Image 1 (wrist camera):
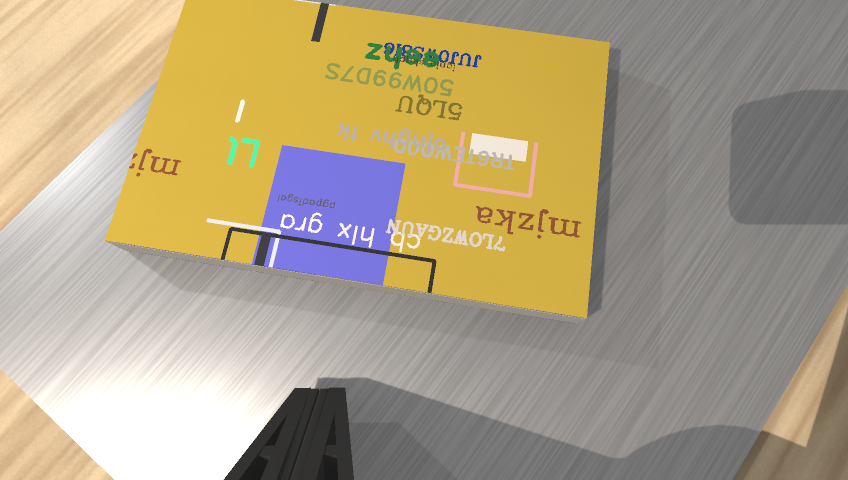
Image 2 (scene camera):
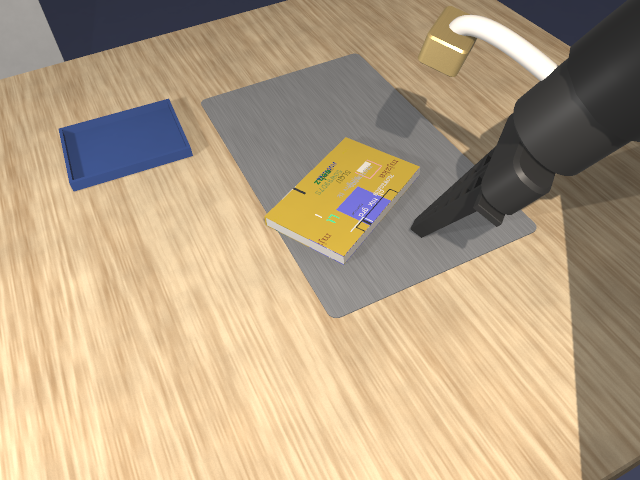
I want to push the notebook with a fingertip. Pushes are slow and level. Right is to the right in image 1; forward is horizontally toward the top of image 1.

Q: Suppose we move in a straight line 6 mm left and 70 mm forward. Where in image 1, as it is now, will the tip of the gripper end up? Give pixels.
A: (313, 173)

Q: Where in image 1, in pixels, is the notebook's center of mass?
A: (372, 144)

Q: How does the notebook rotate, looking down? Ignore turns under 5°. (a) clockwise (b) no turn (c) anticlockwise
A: a

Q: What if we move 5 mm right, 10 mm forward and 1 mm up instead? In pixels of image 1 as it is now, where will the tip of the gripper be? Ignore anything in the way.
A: (340, 372)

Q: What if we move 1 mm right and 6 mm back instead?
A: (323, 431)
